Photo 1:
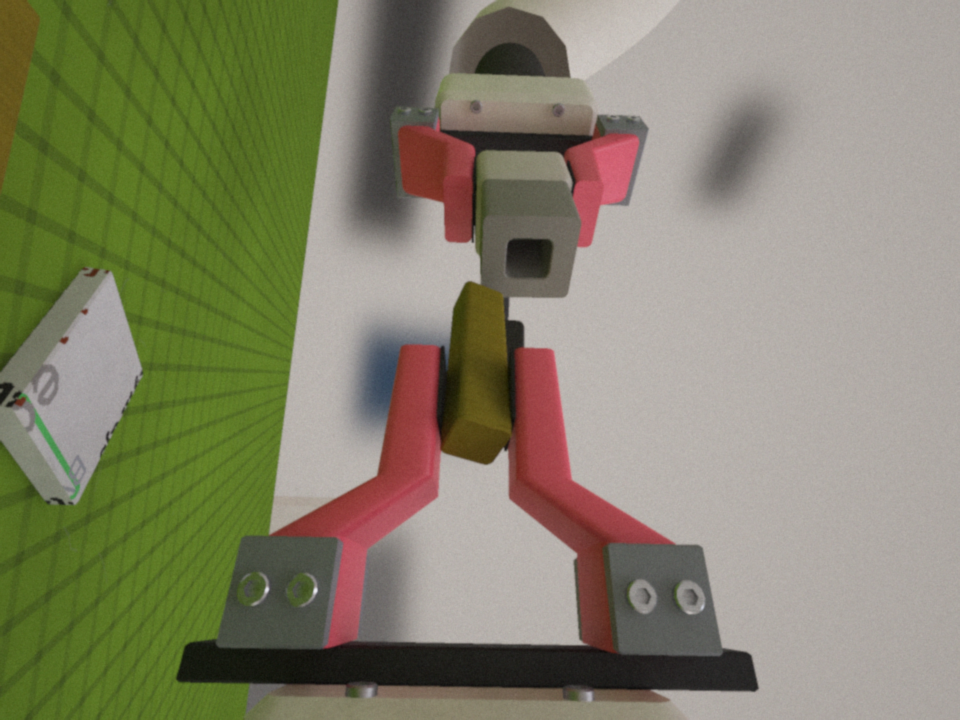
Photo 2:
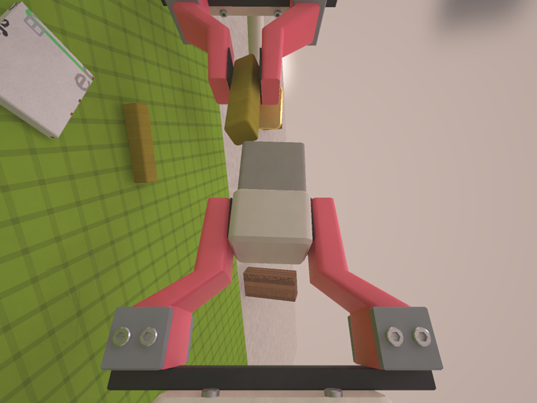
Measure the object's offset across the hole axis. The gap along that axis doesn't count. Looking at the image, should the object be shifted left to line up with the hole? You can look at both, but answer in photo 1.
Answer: No

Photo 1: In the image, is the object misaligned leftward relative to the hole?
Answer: Yes

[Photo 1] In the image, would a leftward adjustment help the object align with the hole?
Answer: No

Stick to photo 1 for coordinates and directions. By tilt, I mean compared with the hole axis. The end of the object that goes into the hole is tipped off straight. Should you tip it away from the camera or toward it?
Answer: toward

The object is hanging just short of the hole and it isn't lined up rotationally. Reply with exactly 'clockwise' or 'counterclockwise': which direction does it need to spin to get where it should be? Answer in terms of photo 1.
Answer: counterclockwise

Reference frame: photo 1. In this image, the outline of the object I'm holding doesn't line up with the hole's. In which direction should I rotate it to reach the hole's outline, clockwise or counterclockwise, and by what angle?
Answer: Counterclockwise, 22°.

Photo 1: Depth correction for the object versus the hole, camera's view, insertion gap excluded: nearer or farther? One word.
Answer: nearer

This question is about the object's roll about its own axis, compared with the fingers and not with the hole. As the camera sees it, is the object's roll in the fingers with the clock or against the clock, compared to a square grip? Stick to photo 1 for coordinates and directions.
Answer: with the clock

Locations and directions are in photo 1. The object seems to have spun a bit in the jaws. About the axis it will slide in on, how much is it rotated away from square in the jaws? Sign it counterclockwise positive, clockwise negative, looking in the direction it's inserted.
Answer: -22°

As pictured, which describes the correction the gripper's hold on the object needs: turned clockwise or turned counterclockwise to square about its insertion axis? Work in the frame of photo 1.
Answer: It needs to be turned counterclockwise.
